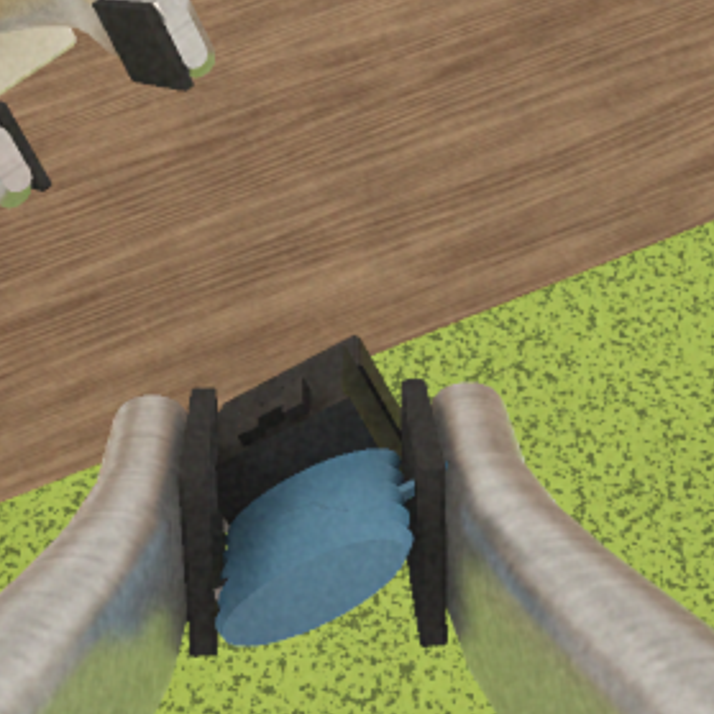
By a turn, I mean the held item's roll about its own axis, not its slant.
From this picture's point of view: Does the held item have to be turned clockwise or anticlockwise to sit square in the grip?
clockwise
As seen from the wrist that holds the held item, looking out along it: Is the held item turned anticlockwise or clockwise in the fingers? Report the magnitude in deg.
anticlockwise, 27°
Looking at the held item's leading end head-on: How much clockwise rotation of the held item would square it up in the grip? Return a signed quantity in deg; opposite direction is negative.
-27
